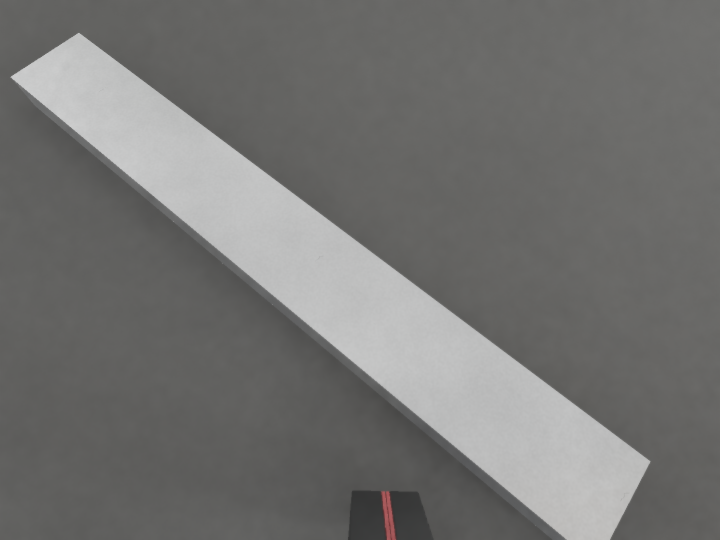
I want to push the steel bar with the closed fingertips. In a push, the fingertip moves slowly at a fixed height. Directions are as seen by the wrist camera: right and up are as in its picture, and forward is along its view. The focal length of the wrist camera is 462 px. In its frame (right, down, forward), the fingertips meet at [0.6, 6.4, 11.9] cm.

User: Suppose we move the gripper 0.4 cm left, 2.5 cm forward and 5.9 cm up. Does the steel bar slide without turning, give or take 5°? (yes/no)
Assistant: no

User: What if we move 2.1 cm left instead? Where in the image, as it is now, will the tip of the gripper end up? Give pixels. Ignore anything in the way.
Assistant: [302, 519]

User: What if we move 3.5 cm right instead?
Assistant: [519, 519]
